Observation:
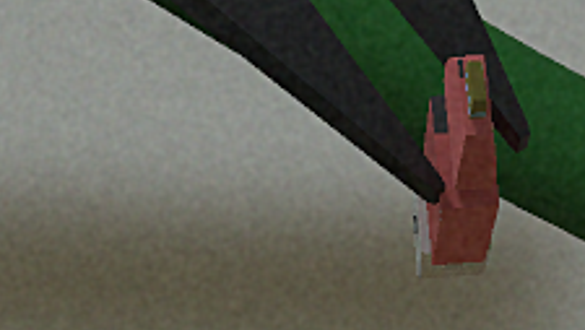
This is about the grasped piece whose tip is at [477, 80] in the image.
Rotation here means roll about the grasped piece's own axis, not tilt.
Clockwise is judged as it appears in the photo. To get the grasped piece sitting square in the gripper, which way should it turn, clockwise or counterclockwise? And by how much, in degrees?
Counterclockwise, 30°
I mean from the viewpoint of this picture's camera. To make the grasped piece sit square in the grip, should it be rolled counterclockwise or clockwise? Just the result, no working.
Counterclockwise
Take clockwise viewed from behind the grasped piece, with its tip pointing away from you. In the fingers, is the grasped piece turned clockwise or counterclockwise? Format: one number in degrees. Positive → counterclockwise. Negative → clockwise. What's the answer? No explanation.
30
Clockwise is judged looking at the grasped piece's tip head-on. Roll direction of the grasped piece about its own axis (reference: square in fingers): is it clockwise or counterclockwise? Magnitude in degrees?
Clockwise, 30°
